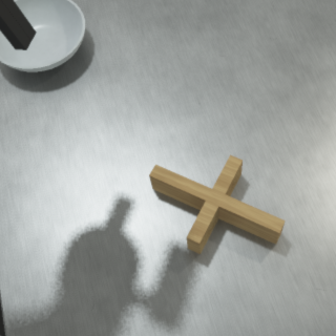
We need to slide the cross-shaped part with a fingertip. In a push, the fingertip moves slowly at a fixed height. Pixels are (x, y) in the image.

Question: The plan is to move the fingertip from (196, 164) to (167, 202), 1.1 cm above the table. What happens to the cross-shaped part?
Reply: It slides, and turns counterclockwise by about 30° (seen from above).
